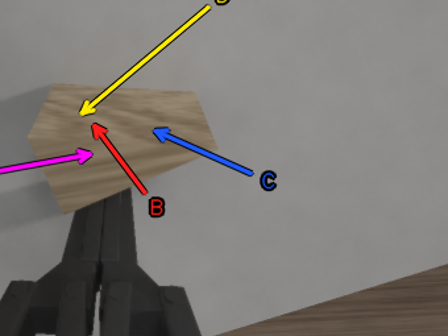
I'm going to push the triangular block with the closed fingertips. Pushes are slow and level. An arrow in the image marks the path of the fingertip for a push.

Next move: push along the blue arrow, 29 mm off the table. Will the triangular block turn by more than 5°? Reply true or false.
true
